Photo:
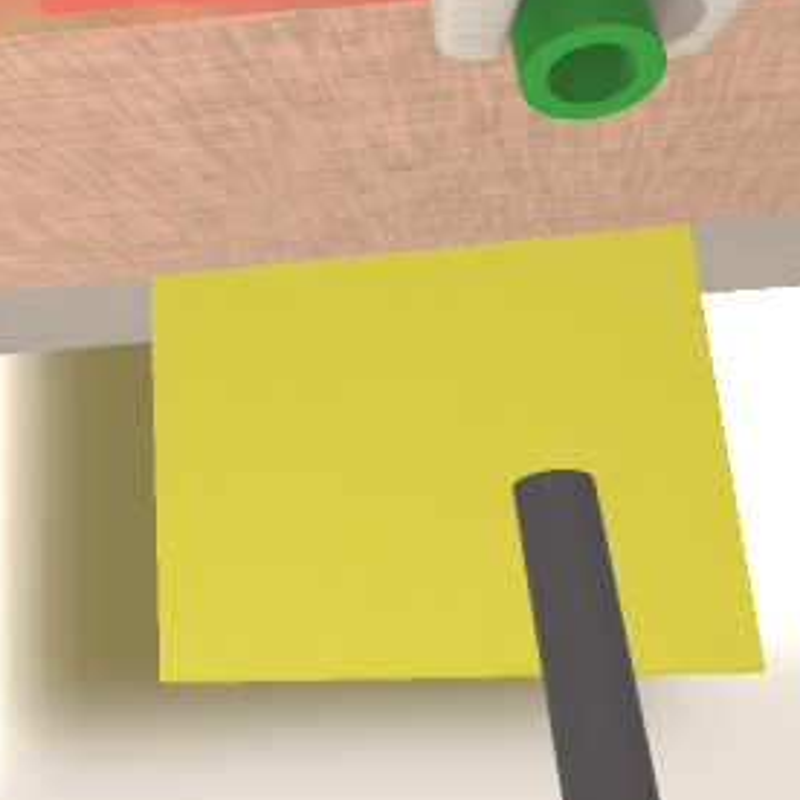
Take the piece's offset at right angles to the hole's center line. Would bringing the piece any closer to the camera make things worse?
No
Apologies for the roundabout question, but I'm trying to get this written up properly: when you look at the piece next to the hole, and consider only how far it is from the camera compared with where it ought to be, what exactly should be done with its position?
Move it closer to the camera
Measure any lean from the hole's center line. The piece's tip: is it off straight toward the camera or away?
Toward, by 2°.
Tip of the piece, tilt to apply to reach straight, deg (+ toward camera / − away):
-2°
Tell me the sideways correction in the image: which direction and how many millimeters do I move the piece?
Right, 12 mm
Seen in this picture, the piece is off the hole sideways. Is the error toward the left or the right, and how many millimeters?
Toward the left, 12 mm
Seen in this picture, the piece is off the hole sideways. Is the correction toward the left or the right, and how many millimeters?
Toward the right, 12 mm
